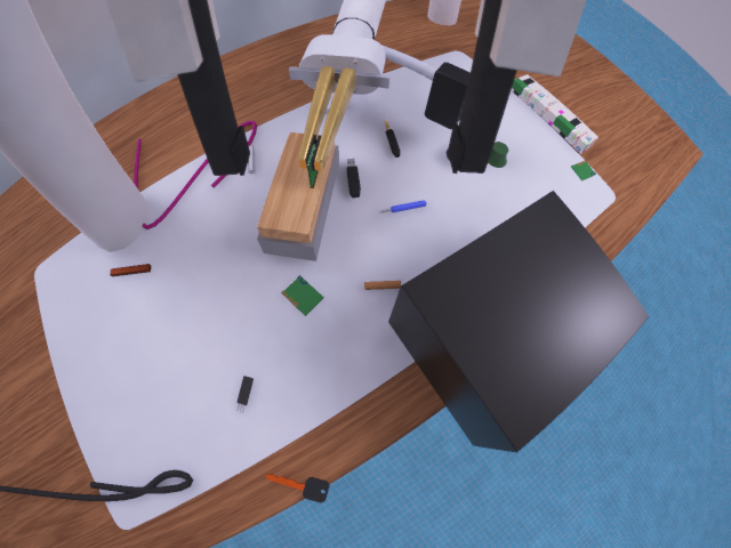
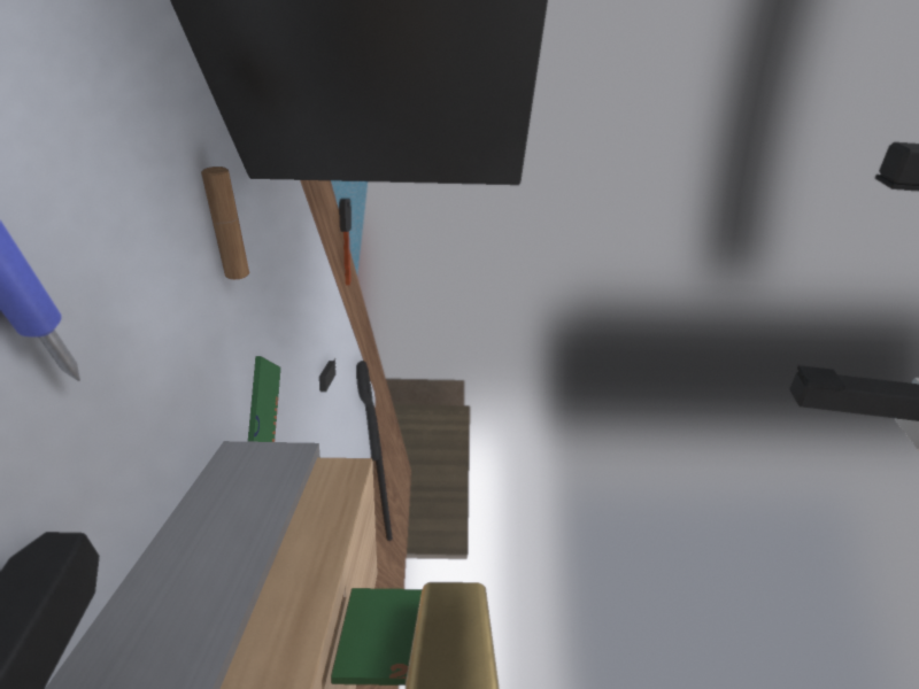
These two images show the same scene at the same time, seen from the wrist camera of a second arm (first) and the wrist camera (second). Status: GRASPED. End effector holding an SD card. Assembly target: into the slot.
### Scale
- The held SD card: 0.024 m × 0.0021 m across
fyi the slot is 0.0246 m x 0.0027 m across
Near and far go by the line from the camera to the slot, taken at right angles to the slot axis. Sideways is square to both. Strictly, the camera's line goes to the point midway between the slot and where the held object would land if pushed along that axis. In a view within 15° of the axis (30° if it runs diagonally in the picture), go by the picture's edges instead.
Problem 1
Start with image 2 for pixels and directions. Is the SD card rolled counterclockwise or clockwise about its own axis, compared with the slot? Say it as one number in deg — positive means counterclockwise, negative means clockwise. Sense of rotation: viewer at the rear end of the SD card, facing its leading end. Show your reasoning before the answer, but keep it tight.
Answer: Across its leading end, its midline runs from x=330, y=680 to x=351, y=591
Matched to the slot, that would run from x=330, y=680 to x=351, y=591
So it's rolled about 0°
So: 0
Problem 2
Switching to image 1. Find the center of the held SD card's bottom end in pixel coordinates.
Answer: x=314, y=177
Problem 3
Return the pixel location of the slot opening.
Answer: x=314, y=177
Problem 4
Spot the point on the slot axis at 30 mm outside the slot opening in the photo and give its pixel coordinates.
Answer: x=312, y=156
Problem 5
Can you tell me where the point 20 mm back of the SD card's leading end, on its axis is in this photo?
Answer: x=312, y=163
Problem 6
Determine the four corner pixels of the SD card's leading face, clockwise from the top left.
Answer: x=316, y=166, x=318, y=167, x=312, y=187, x=310, y=187
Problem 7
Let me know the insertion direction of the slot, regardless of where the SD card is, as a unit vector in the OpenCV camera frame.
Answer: [-0.03, 0.38, 0.92]
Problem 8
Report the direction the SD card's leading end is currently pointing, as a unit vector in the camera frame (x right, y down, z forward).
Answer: [-0.03, 0.38, 0.92]
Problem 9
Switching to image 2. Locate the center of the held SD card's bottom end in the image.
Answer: x=341, y=632
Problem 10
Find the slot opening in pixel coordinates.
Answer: x=335, y=635
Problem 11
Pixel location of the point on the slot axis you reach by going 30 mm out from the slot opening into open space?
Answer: x=469, y=638
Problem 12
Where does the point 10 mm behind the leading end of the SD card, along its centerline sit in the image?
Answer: x=386, y=633
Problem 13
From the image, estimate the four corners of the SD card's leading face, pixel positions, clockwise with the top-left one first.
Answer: x=351, y=587, x=351, y=594, x=330, y=684, x=330, y=677
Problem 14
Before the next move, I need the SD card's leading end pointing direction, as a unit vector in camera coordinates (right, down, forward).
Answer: [-1.00, -0.02, -0.01]
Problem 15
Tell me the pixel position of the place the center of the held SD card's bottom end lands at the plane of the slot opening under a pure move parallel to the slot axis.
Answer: x=335, y=632
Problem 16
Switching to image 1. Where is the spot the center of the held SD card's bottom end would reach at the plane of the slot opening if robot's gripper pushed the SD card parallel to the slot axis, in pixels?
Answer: x=314, y=177
